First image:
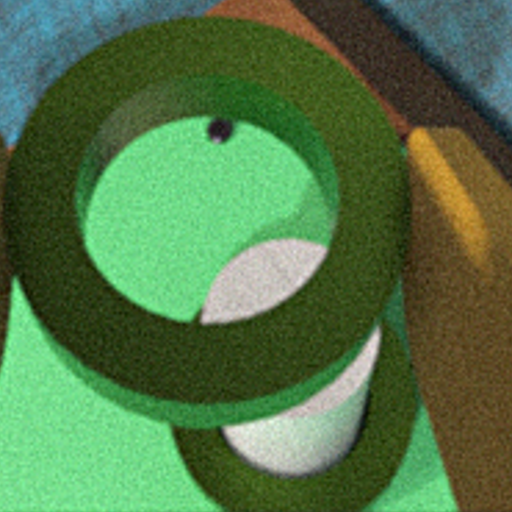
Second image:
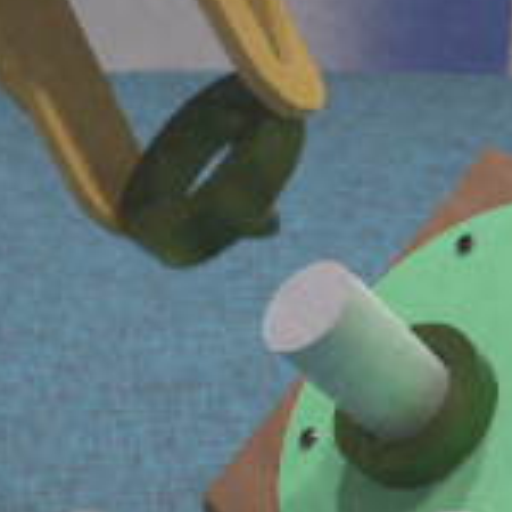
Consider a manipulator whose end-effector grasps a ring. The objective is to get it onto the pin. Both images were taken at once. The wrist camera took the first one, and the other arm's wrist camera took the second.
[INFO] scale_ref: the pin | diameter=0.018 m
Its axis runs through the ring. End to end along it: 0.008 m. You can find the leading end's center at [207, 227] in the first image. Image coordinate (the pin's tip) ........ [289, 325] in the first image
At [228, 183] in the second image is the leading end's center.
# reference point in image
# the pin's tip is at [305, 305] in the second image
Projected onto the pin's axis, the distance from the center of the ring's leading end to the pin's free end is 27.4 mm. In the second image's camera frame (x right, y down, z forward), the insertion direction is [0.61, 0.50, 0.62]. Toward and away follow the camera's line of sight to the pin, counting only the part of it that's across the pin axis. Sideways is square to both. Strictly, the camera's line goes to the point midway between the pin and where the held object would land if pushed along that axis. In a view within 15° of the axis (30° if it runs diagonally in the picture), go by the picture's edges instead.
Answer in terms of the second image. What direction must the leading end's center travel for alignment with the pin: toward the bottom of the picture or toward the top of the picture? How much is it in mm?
down, 5.7 mm

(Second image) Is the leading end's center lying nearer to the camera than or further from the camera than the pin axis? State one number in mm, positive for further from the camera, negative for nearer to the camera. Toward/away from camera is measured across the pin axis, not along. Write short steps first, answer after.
The second image: leading end at [228, 183], pin at [305, 305]
The first image: leading end at [207, 227], pin at [289, 325]
Let g be the gap along the axis, d the offset away from the second image's camera, and s the offset downward in the second image
s ≈ -5.7 mm
In the second image it looks 20.5 mm out along the axis: 0.82 g + 0.57 d + 0.01 s = 20.5
In the first image it looks 7.4 mm out along the axis: 0.28 g - 0.81 d + 0.52 s = 7.4
Solving: g = 27.4 mm, d = -3.3 mm
Answer: -3.3

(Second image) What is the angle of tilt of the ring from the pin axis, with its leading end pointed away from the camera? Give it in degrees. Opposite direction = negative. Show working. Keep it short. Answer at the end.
If it were straight, the ring would be seen about 62° from end-on
It's seen about 64° from end-on
Its back end leans 64 - 62 = 2° further from the camera, so its leading end points nearer to the camera
Answer: -2
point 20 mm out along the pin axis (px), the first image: [289, 257]
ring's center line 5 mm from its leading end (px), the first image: [207, 204]
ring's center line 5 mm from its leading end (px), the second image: [204, 163]
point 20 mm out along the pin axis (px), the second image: [225, 232]
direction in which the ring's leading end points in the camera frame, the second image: [0.65, 0.47, 0.59]
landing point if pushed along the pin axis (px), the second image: [338, 287]
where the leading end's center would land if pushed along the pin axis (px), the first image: [224, 325]
